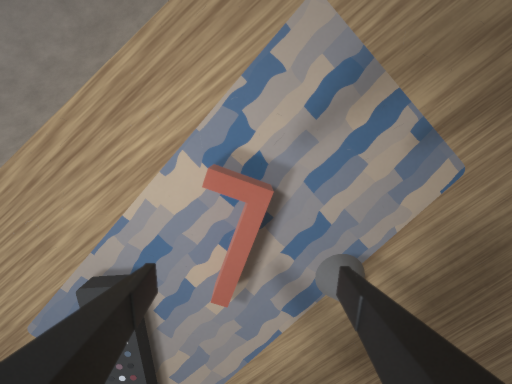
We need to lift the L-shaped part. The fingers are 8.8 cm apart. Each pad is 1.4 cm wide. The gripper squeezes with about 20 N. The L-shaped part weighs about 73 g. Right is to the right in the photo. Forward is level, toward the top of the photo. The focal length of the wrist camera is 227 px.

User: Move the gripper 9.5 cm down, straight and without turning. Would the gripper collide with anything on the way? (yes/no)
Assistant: no

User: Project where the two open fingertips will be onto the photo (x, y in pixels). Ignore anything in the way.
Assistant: (200, 213) and (298, 216)

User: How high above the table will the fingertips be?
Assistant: 2.2 cm

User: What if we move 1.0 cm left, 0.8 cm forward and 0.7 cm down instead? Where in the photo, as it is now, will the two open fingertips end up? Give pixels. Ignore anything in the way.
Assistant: (141, 255) and (313, 258)

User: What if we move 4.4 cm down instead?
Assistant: (183, 238) and (313, 240)

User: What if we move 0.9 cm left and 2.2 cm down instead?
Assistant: (156, 255) and (307, 257)
